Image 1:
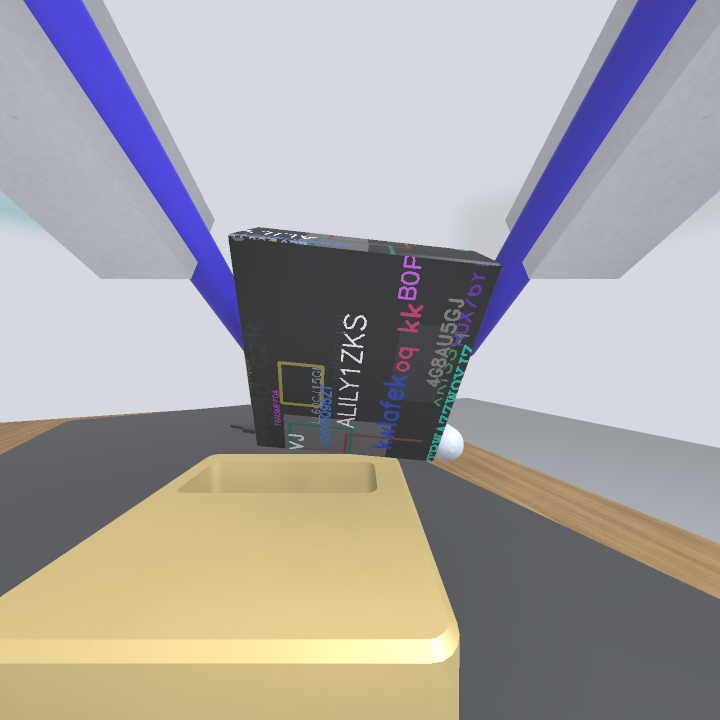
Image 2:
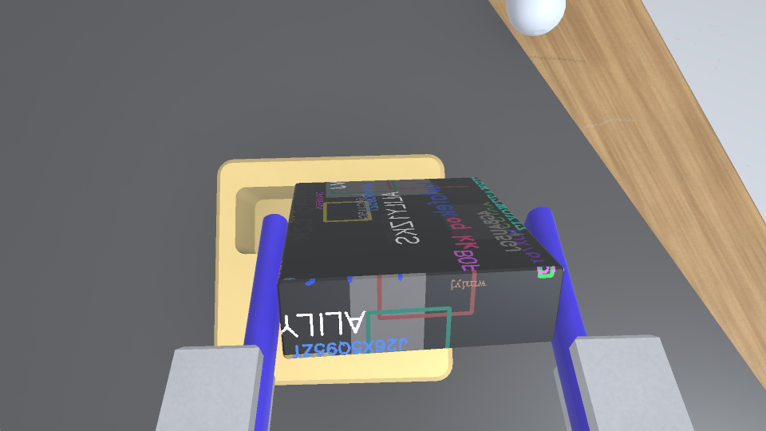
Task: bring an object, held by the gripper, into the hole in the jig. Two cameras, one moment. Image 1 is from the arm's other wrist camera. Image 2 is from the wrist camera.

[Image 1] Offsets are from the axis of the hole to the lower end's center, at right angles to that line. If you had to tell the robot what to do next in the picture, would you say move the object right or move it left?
I'd say move it left.

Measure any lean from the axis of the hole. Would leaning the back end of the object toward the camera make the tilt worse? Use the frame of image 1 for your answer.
Yes

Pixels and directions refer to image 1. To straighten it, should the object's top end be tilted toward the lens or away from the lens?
Away from the lens, 30 degrees.
